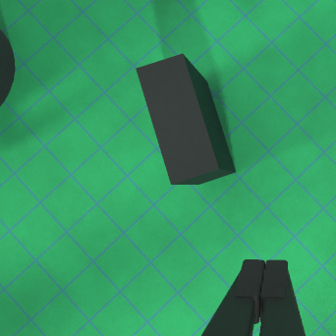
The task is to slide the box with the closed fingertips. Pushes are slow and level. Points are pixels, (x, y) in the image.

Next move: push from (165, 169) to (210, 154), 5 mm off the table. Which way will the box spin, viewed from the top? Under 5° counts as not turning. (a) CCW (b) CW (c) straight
a
